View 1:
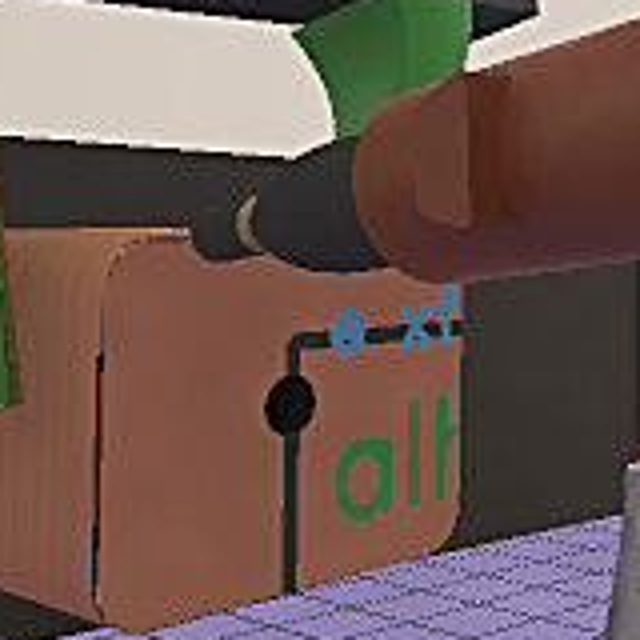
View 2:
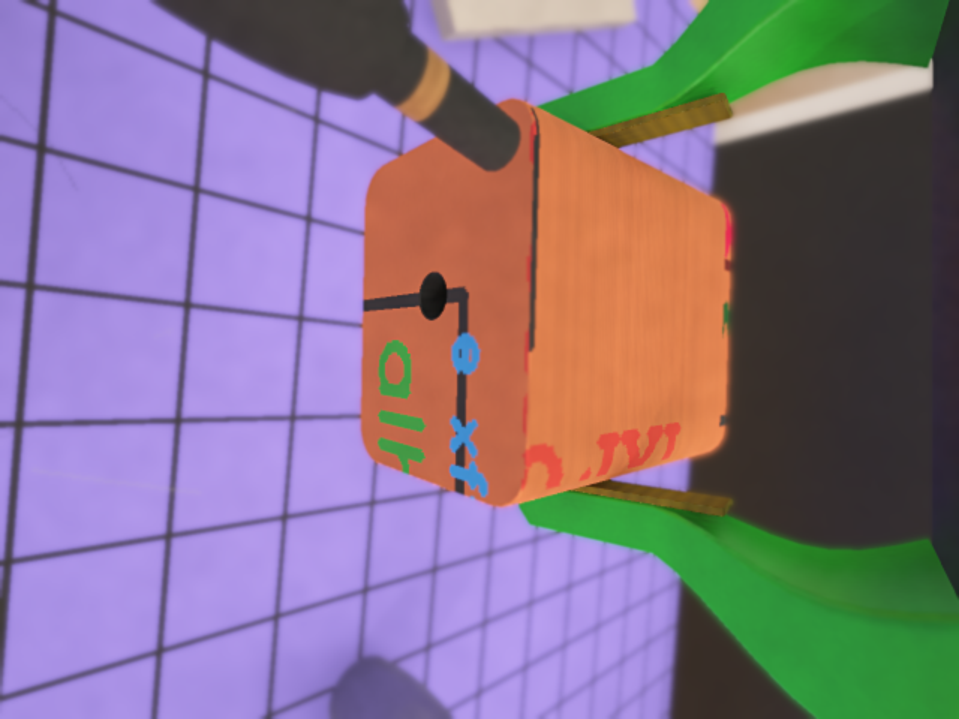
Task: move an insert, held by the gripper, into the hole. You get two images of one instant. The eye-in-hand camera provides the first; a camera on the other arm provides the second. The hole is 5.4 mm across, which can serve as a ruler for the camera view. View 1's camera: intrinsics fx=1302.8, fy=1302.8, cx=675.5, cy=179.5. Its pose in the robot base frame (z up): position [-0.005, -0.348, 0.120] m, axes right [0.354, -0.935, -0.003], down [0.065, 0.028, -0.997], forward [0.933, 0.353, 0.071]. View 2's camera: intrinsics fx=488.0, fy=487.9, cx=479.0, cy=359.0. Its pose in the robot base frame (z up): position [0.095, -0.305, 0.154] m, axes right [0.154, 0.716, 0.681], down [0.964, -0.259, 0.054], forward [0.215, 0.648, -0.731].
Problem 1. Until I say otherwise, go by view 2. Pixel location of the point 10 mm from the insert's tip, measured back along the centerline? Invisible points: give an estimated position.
(414, 80)
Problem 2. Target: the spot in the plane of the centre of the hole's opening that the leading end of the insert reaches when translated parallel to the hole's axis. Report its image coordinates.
(535, 160)
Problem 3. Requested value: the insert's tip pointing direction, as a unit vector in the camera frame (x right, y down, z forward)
[0.66, 0.17, 0.73]
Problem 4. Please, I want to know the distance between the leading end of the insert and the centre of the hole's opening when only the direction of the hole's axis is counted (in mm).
4.6
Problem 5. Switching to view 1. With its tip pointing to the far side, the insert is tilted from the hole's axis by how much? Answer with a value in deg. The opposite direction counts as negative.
10.2
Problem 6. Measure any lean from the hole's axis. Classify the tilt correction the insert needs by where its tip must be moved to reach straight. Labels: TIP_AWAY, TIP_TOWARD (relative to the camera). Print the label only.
TIP_TOWARD
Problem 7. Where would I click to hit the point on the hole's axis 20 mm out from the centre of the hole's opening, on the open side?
(438, 427)
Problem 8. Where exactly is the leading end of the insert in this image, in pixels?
(216, 235)
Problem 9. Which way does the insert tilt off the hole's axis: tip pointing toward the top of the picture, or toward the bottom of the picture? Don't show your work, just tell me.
Down
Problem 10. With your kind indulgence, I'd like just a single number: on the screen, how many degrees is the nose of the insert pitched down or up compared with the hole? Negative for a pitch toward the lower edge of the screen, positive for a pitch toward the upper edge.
-5.3°
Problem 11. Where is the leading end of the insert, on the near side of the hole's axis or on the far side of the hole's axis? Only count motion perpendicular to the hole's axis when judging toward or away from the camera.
Near side
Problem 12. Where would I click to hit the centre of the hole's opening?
(290, 405)
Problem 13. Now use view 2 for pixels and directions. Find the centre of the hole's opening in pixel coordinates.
(432, 296)
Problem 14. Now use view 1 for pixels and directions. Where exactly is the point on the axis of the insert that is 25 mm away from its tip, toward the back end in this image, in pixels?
(371, 201)
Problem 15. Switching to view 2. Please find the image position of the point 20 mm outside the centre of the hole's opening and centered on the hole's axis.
(256, 276)
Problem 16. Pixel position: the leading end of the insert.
(500, 146)
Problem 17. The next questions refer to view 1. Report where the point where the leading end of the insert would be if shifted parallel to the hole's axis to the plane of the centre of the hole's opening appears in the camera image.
(185, 234)
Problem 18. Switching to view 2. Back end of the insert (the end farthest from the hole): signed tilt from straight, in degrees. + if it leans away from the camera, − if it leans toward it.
-3.7°
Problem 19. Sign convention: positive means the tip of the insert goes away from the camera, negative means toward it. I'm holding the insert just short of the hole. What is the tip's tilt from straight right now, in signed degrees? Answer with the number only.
3.7
